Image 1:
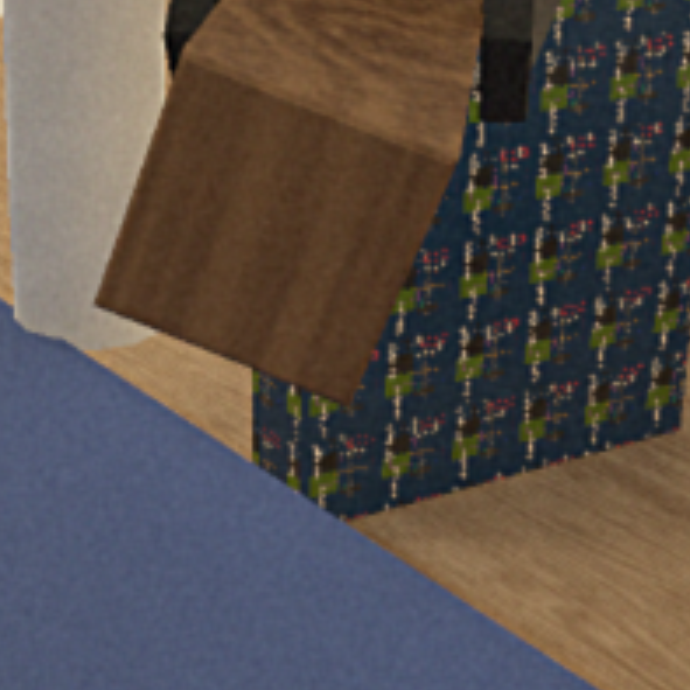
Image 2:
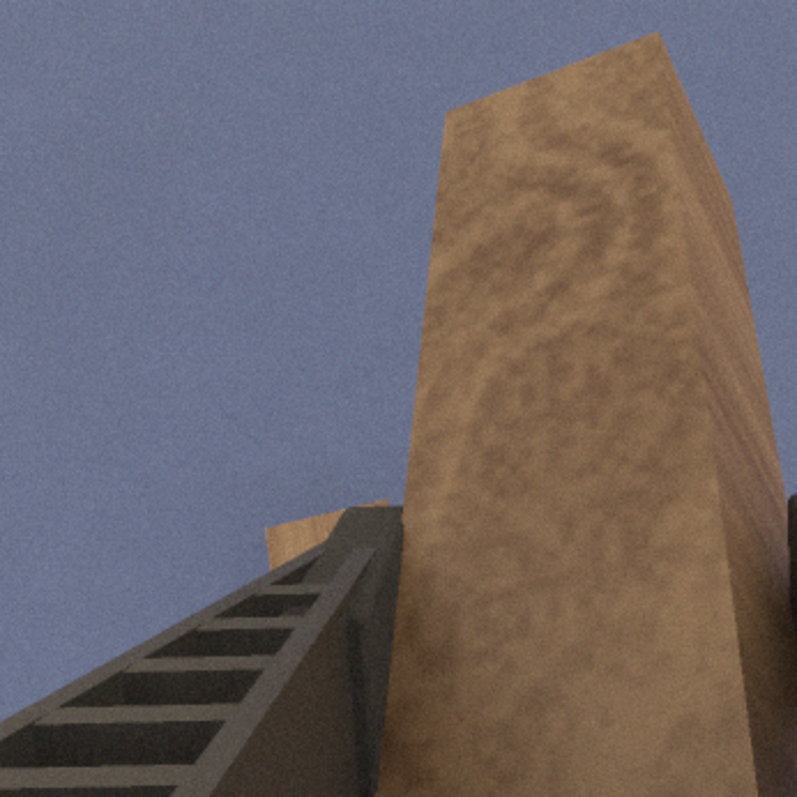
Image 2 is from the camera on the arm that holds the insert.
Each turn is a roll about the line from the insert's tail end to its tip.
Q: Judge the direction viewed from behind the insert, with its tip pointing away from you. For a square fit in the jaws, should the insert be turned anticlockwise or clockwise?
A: clockwise
